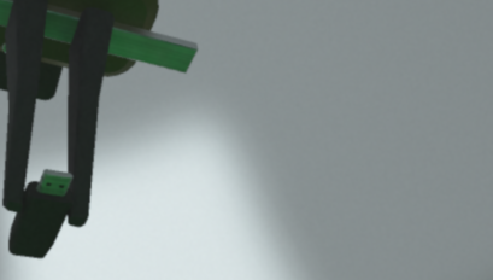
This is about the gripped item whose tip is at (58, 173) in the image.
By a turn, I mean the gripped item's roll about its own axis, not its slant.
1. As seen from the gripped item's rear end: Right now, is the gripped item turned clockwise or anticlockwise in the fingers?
Clockwise
